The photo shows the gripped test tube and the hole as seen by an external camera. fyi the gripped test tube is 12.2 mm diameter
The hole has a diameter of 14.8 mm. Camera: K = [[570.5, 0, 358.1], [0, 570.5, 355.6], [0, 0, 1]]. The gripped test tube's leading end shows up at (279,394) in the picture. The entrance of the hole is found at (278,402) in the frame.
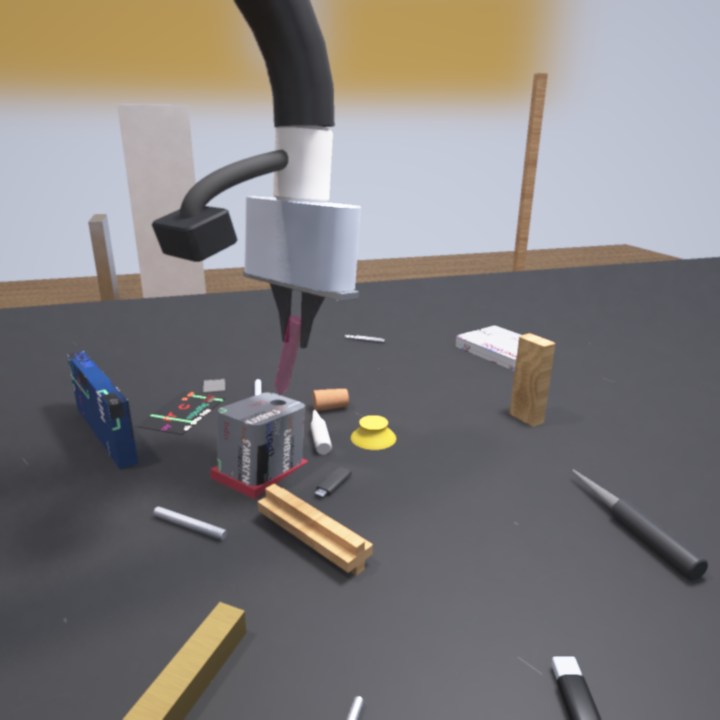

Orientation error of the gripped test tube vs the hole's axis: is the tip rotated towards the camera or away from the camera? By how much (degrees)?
Away, 19 degrees
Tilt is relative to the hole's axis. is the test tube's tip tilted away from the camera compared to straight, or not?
yes
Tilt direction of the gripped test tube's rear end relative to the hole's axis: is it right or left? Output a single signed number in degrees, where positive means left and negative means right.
-8
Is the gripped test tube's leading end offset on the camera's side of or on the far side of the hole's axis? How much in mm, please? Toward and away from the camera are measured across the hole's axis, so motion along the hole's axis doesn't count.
Can't tell exactly from this view: somewhere between 5.0 mm to the camera's side and 6.0 mm to the far side. I'd look again from closer, or from another side.
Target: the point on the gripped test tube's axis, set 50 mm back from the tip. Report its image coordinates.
(290,349)
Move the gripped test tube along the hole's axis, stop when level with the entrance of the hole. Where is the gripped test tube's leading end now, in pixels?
(279,403)
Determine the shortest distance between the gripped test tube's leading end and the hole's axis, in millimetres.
2.3 mm
